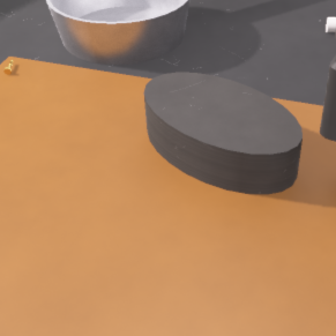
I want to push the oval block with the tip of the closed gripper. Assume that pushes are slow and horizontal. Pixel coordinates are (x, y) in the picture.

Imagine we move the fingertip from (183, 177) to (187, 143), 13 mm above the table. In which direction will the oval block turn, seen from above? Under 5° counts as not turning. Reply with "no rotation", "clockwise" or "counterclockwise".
clockwise
